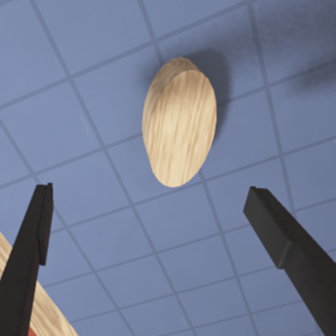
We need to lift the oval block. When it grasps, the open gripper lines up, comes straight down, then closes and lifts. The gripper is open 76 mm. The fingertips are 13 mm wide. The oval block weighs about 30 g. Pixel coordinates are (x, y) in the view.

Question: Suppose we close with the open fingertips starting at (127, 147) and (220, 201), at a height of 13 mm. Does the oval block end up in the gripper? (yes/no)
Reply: no
